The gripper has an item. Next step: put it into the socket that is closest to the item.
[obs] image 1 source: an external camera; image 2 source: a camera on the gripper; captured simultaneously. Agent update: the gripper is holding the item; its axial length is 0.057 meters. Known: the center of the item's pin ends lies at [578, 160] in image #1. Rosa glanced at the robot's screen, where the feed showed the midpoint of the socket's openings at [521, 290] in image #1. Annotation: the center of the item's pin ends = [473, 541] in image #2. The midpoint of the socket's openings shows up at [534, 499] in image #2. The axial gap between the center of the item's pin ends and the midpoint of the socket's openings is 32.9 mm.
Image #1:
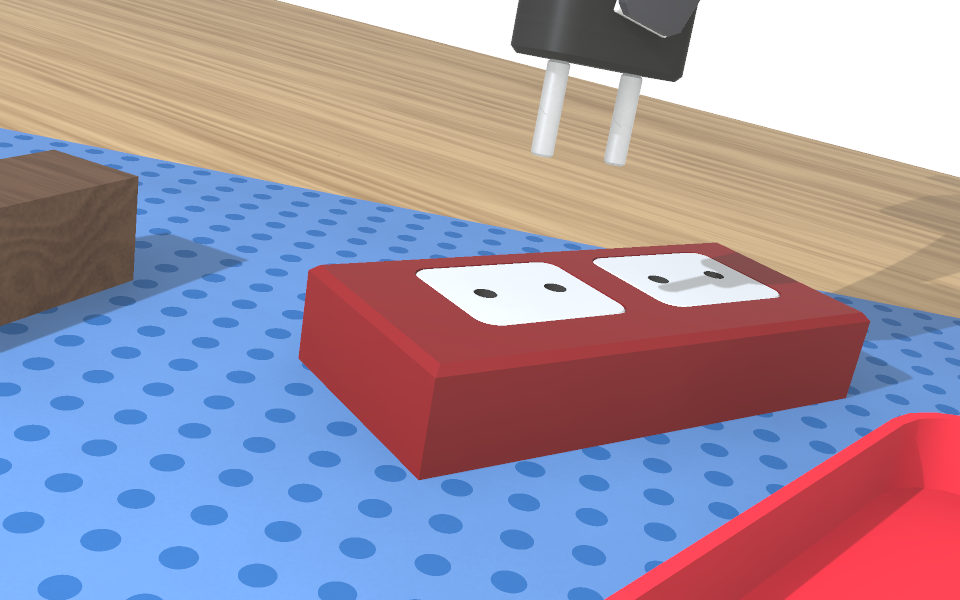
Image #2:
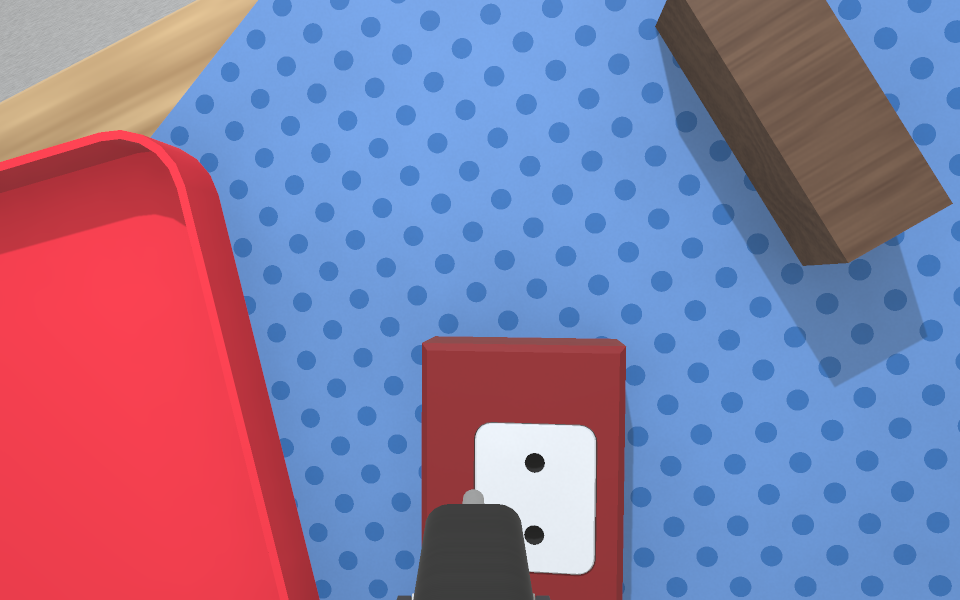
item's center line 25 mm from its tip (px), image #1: [603, 32]
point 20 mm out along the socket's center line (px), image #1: [537, 203]
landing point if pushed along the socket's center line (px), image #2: [487, 490]
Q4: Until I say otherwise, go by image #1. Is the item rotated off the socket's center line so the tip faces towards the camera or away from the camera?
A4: towards
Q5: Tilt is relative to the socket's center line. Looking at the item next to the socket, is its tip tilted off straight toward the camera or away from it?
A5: Its tip is tilted off toward the camera.
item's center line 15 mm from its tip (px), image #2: [473, 581]
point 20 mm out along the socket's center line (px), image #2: [533, 529]
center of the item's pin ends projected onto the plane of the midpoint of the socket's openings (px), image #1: [547, 313]
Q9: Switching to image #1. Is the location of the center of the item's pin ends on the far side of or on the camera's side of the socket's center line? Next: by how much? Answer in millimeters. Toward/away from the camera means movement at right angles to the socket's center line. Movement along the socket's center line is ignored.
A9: camera's side, 10.6 mm
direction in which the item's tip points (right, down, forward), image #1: [-0.18, 0.96, 0.22]
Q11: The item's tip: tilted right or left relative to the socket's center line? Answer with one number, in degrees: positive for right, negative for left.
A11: 0
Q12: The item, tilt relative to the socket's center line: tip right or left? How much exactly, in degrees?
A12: 0 degrees
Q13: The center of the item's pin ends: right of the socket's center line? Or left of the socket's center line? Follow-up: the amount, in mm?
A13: right, 6.5 mm
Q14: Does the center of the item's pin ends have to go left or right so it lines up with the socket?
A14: left
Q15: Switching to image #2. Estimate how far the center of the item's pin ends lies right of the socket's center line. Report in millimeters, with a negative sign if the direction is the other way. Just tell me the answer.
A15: -12.5
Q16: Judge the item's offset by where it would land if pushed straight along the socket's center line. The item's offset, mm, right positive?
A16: -12.5 mm
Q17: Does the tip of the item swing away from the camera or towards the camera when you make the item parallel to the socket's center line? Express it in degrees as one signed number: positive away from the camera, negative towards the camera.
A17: 4
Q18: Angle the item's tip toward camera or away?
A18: away
